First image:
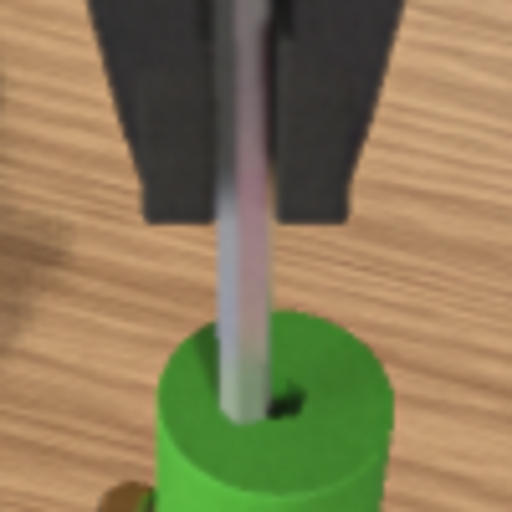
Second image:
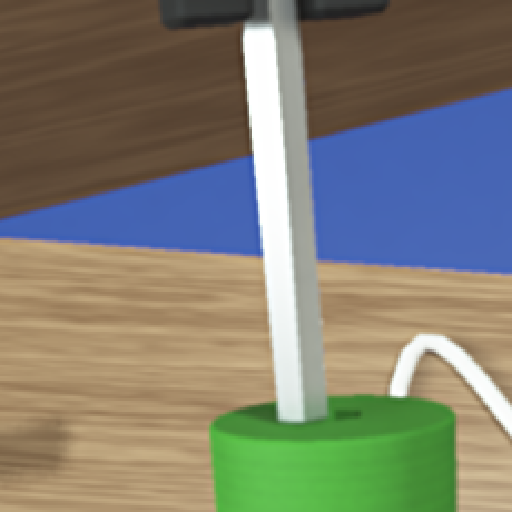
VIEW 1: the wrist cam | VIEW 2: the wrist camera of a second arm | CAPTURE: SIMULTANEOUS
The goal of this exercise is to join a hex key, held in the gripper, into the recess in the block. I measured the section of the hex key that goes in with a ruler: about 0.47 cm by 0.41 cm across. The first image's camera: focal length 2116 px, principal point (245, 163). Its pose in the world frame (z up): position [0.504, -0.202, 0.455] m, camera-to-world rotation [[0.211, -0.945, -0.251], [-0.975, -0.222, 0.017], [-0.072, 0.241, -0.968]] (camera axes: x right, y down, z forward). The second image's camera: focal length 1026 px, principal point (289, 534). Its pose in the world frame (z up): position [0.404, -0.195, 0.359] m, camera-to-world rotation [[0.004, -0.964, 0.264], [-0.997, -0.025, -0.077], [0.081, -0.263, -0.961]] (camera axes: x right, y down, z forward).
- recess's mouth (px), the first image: (279, 397)
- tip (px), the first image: (245, 405)
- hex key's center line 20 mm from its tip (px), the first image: (245, 264)
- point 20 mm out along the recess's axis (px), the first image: (290, 250)
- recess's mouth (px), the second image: (334, 414)
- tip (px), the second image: (304, 417)
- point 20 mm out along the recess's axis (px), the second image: (323, 173)
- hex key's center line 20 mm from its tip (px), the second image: (284, 171)
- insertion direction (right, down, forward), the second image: [0.06, 0.95, 0.30]
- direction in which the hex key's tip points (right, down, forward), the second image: [0.09, 0.94, 0.34]
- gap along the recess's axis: 0.0002 m
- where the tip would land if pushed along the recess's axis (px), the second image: (304, 420)
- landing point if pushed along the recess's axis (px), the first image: (245, 407)
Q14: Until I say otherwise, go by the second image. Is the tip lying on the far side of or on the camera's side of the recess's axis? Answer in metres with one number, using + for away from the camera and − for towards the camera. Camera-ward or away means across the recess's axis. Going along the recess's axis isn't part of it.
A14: -0.0019
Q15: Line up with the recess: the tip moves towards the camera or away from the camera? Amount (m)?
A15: 0.0019 m away
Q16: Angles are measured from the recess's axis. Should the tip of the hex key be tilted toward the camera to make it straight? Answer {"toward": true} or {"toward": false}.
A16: {"toward": true}
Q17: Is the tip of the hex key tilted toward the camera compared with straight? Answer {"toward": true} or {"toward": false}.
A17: {"toward": false}
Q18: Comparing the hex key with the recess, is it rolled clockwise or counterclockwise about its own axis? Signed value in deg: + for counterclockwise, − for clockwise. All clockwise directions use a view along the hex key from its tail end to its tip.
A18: 0
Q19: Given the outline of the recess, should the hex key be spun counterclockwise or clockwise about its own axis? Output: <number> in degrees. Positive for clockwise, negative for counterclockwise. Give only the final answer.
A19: 0
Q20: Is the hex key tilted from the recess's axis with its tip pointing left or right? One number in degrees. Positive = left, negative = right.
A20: -1
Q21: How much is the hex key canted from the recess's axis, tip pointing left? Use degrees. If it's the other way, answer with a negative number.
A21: -1
